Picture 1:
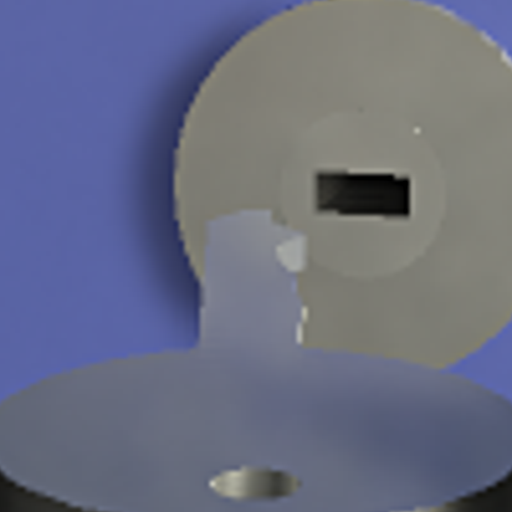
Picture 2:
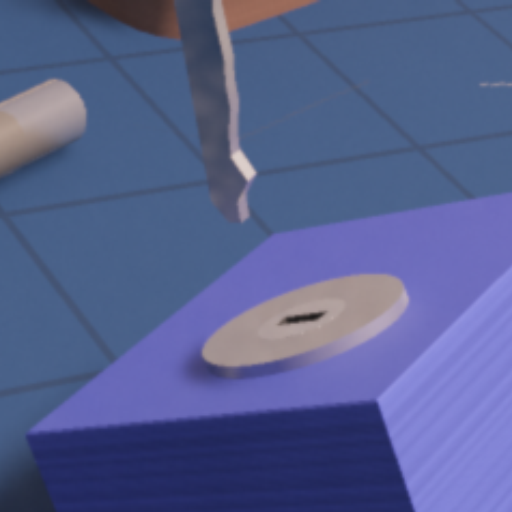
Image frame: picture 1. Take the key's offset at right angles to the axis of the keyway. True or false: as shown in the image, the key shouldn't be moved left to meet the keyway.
True
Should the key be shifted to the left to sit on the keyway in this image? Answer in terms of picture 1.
No
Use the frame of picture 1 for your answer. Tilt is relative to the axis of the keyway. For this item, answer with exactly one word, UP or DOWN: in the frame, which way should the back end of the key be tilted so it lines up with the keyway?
UP
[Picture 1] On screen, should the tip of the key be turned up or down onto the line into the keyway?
down
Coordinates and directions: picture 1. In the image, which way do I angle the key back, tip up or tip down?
Tip down
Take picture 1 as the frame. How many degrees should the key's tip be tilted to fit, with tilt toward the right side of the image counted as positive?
13°
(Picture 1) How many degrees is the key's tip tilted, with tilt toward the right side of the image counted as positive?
-13°
